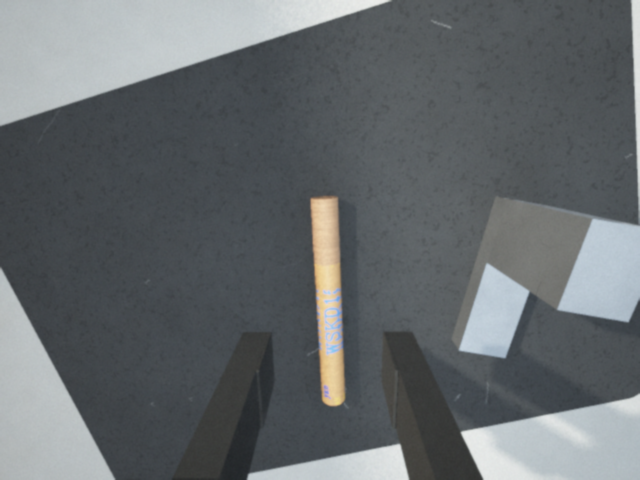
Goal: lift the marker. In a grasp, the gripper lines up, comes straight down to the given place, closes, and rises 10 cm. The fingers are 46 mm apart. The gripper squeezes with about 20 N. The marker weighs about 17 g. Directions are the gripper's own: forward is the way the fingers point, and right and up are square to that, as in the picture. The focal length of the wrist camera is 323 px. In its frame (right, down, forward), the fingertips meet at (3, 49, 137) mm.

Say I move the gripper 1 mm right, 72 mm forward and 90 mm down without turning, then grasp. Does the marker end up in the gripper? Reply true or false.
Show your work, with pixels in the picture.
Open fingertips: (298, 407) and (363, 407)
Their height above the table: 8 mm
Way in: clear.
The fingers overlap it by 8 mm from their tips.
Width at the pads: 15 mm
Once gripped, the pads press on it about 5° from head-on.
Weight: about 17 g
Center of mass: (329, 305), 69 mm horizontally from the middle of where it's gripped
The pads can hold that.
Answer: true

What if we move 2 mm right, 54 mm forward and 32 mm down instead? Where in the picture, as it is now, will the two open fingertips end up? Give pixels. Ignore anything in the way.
(294, 350) and (369, 349)

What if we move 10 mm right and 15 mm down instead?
(297, 387) and (403, 387)
